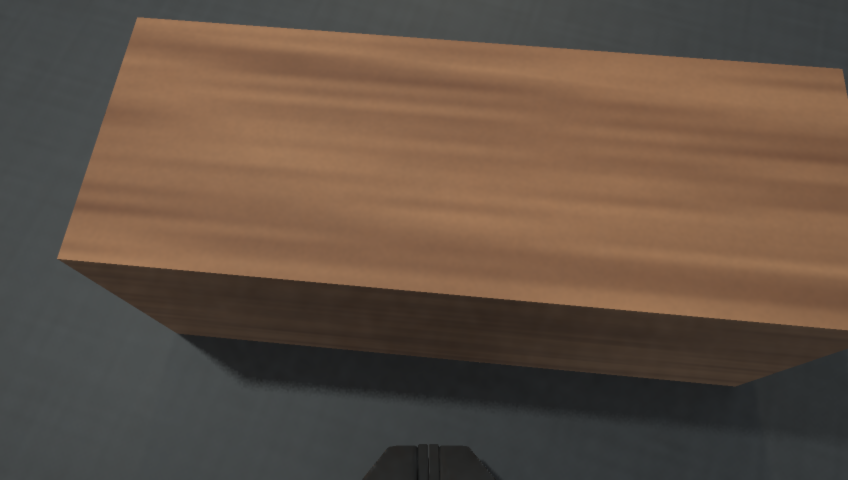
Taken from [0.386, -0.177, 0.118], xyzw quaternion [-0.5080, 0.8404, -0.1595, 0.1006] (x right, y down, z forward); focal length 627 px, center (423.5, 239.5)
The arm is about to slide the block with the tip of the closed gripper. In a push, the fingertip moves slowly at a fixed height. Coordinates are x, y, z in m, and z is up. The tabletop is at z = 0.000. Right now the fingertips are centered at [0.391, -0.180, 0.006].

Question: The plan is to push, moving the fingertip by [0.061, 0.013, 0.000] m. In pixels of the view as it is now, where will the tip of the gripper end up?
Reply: [225, 199]

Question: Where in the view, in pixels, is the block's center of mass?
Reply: [464, 219]

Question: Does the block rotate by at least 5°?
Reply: Yes.
